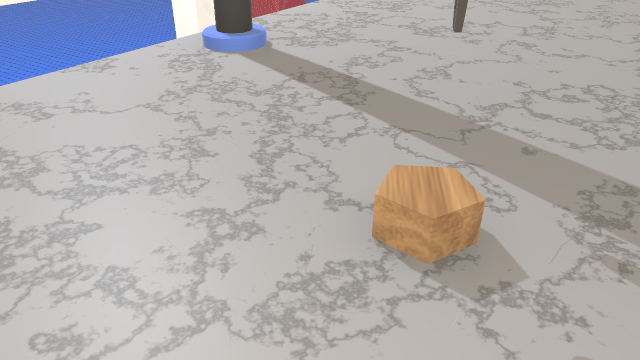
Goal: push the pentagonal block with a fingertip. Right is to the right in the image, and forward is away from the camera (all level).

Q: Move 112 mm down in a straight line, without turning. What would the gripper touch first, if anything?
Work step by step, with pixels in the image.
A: Path of the gripper's tip: (456, 30) to (435, 179)
Height above the table: 106 mm to -6 mm
After 108 mm, a finger hits the table at (439, 174).
Answer: The table
